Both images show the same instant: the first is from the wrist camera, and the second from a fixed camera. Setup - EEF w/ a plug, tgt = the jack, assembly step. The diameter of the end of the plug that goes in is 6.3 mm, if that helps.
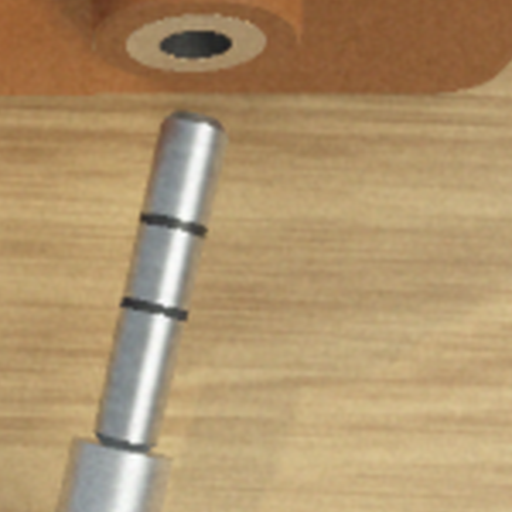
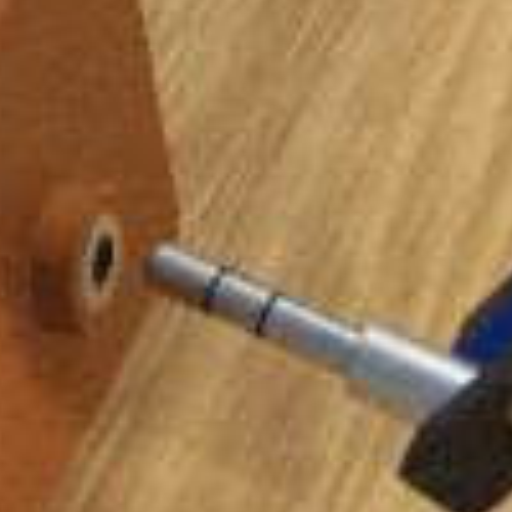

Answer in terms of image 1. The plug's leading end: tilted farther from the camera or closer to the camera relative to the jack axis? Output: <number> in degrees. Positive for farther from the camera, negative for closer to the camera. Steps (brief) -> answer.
If it were straight, the plug would be seen about 72° from end-on
It's seen about 80° from end-on
Its tail end leans 80 - 72 = 8° farther from the camera, so its leading end points closer to the camera
So: -8
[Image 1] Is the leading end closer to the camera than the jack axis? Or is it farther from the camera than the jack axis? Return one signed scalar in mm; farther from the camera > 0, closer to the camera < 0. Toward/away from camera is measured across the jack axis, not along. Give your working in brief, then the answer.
Image 1: leading end at [197, 118], jack at [195, 44]
Image 2: leading end at [153, 262], jack at [102, 262]
Let g be the gap along the axis, d the offset away from image 1's camera, and s the offset to the right in image 1
s ≈ 0.2 mm
In image 1 it looks 6.0 mm out along the axis: 0.93 g + 0.36 d = 6.0
In image 2 it looks -1.0 mm across the axis (down is positive): 0.64 d - 0.77 s = -1.0
Solving: g = 7.0 mm, d = -1.3 mm
So: -1.3
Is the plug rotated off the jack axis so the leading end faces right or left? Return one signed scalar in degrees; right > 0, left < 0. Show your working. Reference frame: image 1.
Leading end at [197, 118]
30 mm back along its center line: [122, 447]
If it were straight, that would be at [194, 455]
The difference has a component of 73.3 px left
At about 10.73 px/mm, that's 73.3 / 10.73 = 6.8 mm
Its tail end leans asin(6.8 / 30) = 13° that way, so its leading end points right
So: 13
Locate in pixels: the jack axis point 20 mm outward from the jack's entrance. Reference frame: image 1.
[194, 270]
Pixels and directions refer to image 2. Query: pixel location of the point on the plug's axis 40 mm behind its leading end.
[437, 392]
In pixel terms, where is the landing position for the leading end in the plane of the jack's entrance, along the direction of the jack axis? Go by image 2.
[101, 254]
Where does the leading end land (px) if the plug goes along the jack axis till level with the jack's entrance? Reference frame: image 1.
[197, 38]
